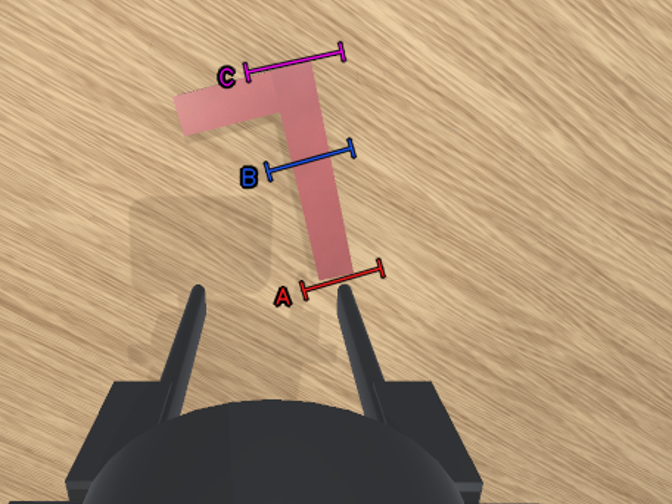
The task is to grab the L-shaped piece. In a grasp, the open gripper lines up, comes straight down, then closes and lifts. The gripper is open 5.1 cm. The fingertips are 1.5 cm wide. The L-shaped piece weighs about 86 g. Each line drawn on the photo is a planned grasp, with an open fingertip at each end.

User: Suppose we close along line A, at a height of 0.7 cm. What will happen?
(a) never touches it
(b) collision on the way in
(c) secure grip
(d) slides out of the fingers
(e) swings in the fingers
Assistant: a
